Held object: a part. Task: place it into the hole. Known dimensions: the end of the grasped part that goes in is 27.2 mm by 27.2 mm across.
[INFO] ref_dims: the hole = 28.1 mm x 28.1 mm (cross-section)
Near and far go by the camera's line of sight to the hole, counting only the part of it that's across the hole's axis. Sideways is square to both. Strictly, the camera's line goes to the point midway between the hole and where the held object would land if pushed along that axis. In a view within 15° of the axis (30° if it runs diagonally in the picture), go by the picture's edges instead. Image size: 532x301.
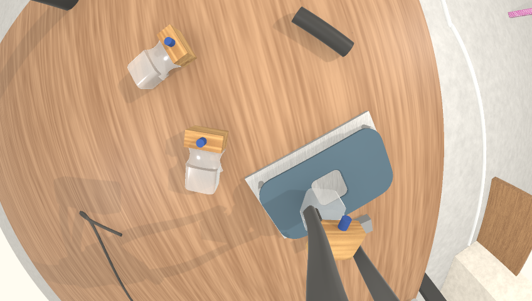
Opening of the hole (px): [330, 189]
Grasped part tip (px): [318, 201]
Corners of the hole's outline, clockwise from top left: [309, 184], [338, 168], [349, 193], [322, 208]
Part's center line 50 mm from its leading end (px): [337, 246]
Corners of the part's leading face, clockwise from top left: [307, 187], [337, 190], [326, 214], [299, 212]
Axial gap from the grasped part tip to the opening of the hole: 10 mm
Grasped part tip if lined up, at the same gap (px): [333, 194]
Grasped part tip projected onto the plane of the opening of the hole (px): [315, 196]
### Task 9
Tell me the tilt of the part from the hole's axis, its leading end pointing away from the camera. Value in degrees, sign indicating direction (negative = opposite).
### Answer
-9
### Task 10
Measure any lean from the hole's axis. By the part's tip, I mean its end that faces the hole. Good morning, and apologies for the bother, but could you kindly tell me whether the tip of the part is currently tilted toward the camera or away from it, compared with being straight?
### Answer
Toward
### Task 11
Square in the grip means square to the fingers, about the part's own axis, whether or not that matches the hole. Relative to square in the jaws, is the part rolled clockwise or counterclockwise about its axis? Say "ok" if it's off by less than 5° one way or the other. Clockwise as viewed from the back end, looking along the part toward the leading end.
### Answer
Counterclockwise
